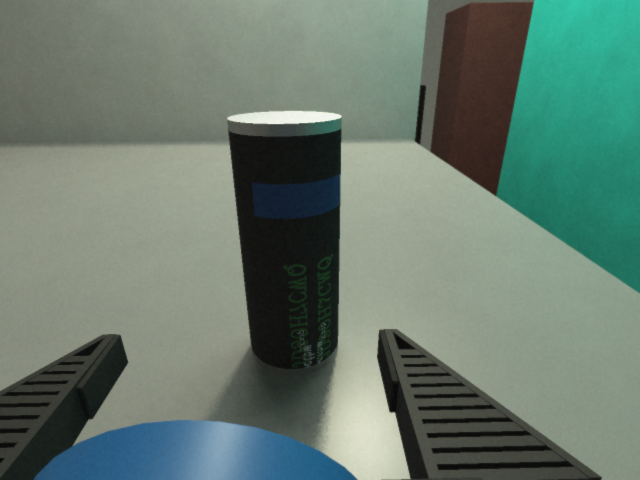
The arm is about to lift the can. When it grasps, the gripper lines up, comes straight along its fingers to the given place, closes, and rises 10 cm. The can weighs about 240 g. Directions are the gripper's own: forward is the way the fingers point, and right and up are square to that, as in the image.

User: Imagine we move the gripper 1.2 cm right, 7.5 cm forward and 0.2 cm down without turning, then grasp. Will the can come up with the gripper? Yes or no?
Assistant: Yes

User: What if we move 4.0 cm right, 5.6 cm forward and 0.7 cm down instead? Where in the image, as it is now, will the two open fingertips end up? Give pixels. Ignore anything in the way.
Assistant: (262, 280) and (439, 277)

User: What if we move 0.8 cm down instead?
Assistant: (130, 366) and (376, 361)

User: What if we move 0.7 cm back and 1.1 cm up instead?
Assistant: (106, 334) and (383, 329)

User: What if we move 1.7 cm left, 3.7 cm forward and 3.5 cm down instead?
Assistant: (141, 355) and (324, 351)
